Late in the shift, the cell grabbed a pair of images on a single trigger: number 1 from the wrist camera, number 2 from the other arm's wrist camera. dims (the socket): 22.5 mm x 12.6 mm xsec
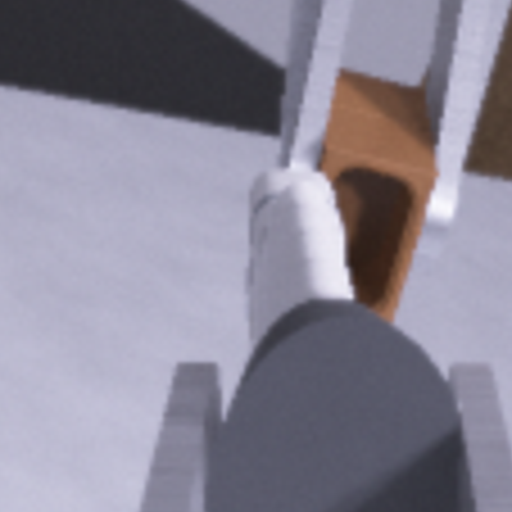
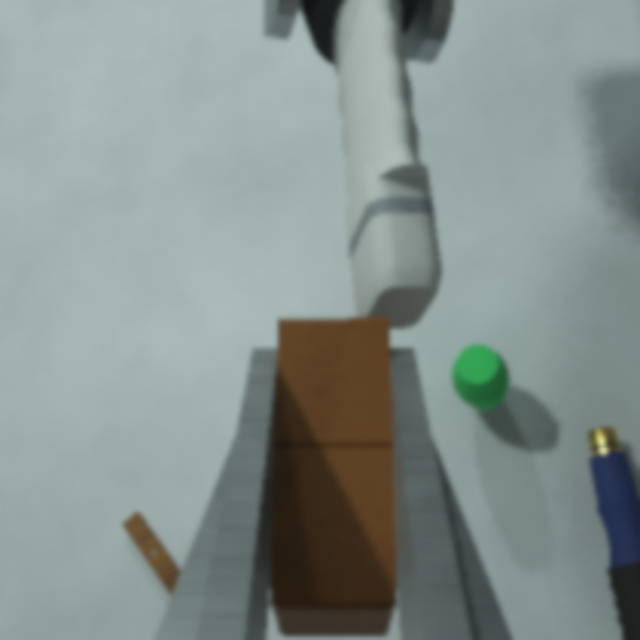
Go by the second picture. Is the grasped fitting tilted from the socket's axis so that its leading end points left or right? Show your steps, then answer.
Leading end at [399, 308]
50 mm back along its center line: [369, 63]
If it were straight, that would be at [391, 69]
The difference has a component of 22.5 px left
At about 5.31 px/mm, that's 22.5 / 5.31 = 4.2 mm
Its back end leans asin(4.2 / 50) = 5° that way, so its leading end points right
Final answer: right

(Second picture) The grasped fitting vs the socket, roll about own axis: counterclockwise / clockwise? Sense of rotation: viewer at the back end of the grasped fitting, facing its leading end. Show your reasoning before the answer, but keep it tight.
Across its leading end, its midline runs from [371, 308] to [428, 308]
Matched to the socket, that would run from [370, 311] to [429, 306]
So it's rolled about 11° counterclockwise
Final answer: counterclockwise

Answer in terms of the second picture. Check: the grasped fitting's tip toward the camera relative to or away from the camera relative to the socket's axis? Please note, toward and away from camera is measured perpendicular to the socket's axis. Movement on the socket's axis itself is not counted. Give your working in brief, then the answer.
The second picture: leading end at [399, 308], socket at [333, 350]
The first picture: leading end at [286, 232], socket at [357, 243]
Let g be the gap along the axis, d the offset away from the second picture's camera, and s the offset to the right in the second picture
s ≈ 11.2 mm
In the second picture it looks 7.0 mm out along the axis: 0.92 g - 0.39 d + 0.01 s = 7.0
In the first picture it looks -1.8 mm out along the axis: 0.38 g + 0.88 d - 0.3 s = -1.8
Solving: g = 7.0 mm, d = -1.2 mm
Final answer: toward

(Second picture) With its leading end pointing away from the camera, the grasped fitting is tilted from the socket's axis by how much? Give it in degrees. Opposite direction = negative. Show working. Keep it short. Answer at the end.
Leading end at [399, 308]
50 mm back along its center line: [369, 63]
If it were straight, that would be at [391, 69]
The difference has a component of 6.6 px toward the camera
At about 3.28 px/mm, that's 6.6 / 3.28 = 2.0 mm
Its back end leans asin(2.0 / 50) = 2° that way, so its leading end points away from the camera
Final answer: 2

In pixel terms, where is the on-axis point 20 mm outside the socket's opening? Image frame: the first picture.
[359, 299]

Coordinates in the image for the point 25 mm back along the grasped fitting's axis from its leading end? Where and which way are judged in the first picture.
[298, 302]

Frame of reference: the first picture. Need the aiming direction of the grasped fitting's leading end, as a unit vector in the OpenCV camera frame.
[-0.10, -0.35, 0.93]

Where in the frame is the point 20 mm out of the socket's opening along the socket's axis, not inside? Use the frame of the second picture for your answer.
[333, 244]

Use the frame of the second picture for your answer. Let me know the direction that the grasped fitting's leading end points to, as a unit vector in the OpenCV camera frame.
[0.08, 0.90, -0.43]

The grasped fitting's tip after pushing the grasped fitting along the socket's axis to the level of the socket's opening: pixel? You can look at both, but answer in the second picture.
[400, 346]

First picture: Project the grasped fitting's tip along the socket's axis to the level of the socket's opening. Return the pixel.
[288, 215]

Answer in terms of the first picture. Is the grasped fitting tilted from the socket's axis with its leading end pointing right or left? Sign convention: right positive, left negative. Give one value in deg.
-5
